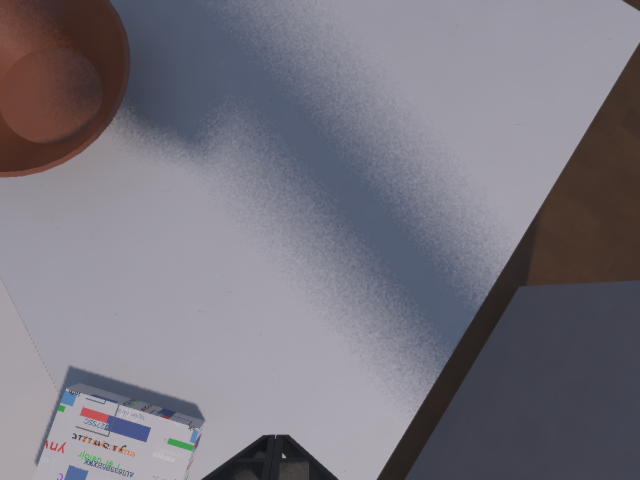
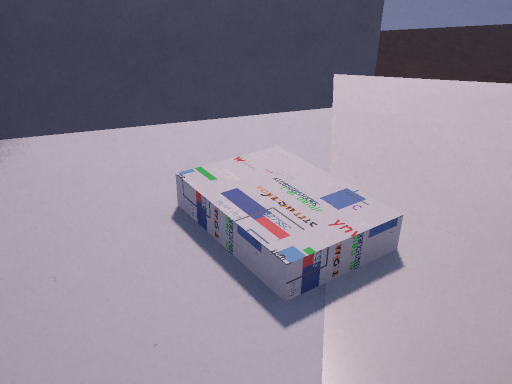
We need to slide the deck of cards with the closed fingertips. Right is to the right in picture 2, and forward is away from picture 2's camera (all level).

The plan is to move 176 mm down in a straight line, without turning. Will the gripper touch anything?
No
